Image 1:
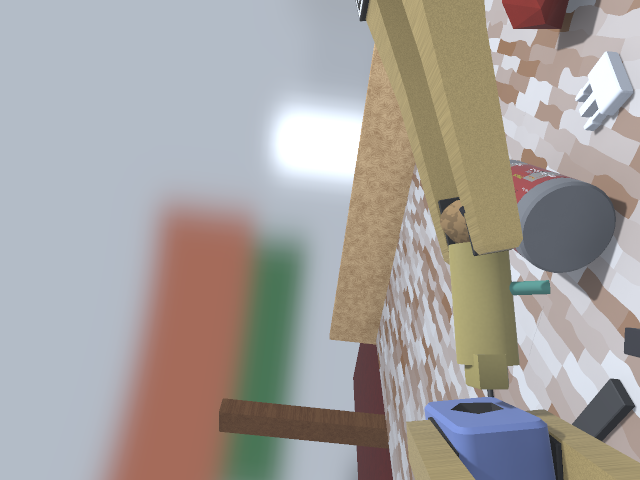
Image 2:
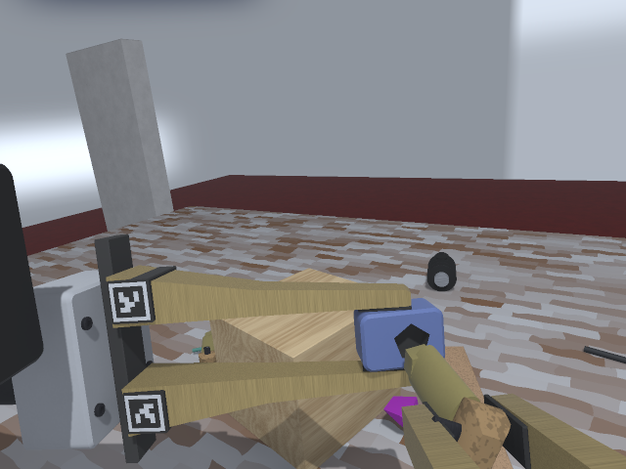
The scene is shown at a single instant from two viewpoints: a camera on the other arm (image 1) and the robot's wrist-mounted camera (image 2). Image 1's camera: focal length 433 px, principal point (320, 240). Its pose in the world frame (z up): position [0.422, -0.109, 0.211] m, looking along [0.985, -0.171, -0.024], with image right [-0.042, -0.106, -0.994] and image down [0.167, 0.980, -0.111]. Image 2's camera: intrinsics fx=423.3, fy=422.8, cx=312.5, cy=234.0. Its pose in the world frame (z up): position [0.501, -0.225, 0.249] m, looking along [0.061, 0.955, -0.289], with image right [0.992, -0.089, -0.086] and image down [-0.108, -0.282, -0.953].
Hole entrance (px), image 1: (476, 407)
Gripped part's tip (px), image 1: (489, 386)
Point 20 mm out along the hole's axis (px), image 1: (466, 332)
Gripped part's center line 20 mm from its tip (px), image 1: (483, 312)
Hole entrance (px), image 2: (412, 342)
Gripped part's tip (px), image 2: (417, 358)
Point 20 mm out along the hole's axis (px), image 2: (430, 363)
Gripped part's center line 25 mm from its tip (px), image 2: (443, 394)
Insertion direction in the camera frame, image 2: [-0.07, -0.10, 0.99]
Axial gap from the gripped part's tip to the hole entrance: 0.0051 m
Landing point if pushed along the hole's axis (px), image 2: (413, 353)
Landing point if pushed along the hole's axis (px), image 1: (492, 406)
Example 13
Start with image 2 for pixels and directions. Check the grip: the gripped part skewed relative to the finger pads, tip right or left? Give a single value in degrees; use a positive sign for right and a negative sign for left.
0.2
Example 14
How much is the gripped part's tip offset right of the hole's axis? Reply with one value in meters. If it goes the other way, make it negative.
0.0004
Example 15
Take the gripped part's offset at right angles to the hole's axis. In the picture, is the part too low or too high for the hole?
It's too low in the picture.
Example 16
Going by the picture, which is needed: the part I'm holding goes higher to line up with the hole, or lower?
higher
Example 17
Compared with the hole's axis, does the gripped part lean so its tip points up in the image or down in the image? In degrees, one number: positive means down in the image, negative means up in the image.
-3.2
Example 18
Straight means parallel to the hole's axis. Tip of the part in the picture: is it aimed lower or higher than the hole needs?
higher
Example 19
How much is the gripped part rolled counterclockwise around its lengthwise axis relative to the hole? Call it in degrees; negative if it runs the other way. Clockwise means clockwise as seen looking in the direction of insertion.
-25.6
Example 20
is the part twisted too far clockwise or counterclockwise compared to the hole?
clockwise
